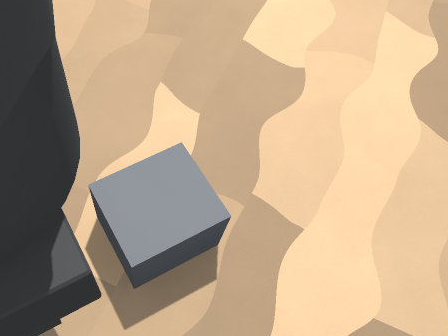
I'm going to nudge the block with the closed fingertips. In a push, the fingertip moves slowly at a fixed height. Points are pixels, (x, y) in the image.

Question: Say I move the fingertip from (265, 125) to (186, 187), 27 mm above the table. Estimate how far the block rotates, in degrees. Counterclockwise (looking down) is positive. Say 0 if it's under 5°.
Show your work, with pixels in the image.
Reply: In the image, it goes mostly left.
The center of mass is at (157, 216). Projected to the push's height, it's at (158, 208).
The push's line passes through the center of mass.
Pushing left, through the center of mass, slides it with almost no turn.
Answer: 0
